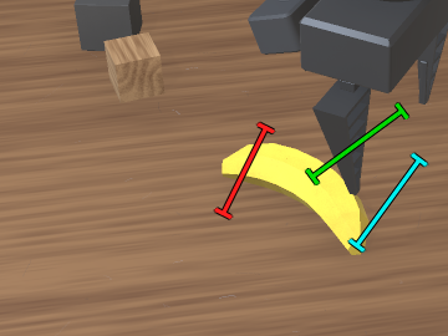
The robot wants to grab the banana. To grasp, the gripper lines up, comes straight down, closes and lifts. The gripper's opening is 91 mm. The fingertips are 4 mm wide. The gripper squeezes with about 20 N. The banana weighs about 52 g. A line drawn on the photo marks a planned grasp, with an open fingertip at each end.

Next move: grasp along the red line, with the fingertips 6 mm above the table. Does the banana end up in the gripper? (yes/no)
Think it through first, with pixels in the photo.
Open fingertips: (223, 213) and (265, 127)
Way in: clear.
The fingers overlap it by 15 mm from their tips.
Width at the pads: 23 mm
Once gripped, the pads press on it head-on.
Weight: about 52 g
Center of mass: (304, 185), 46 mm horizontally from the middle of where it's gripped
The pads can hold that.
Answer: yes
